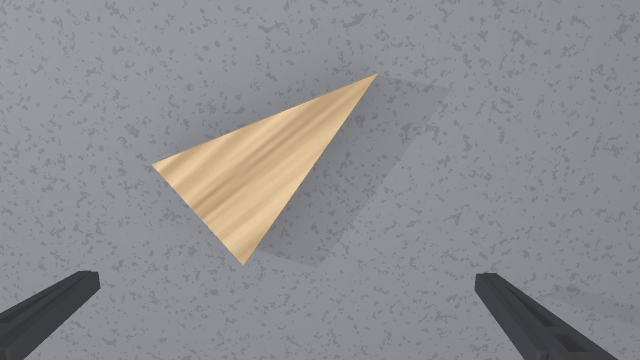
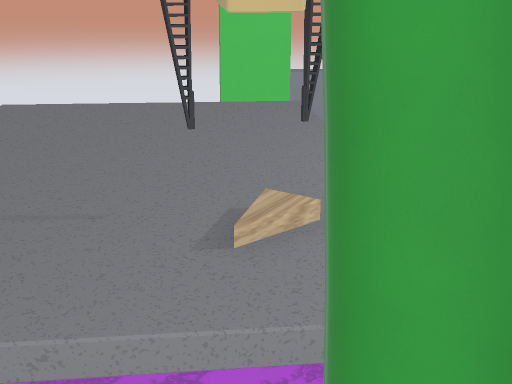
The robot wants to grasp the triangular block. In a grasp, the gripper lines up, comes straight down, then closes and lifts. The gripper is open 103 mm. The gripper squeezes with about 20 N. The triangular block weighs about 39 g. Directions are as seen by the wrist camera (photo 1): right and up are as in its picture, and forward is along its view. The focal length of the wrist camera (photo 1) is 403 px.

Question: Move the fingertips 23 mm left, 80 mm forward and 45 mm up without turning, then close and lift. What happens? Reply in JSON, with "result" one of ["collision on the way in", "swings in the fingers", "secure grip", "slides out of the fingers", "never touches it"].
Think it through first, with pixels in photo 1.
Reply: Open fingertips: (143, 142) and (360, 143)
Their height above the table: 6 mm
Way in: clear.
The fingers overlap it by 14 mm from their tips.
Width at the pads: 62 mm
Once gripped, the pads press on it about 15° from head-on.
Weight: about 39 g
Center of mass: (258, 166), 11 mm horizontally from the middle of where it's gripped
The pads can hold that.
Answer: {"result": "secure grip"}

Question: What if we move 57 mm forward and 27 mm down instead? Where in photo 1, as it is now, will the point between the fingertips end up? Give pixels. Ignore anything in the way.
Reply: (298, 311)
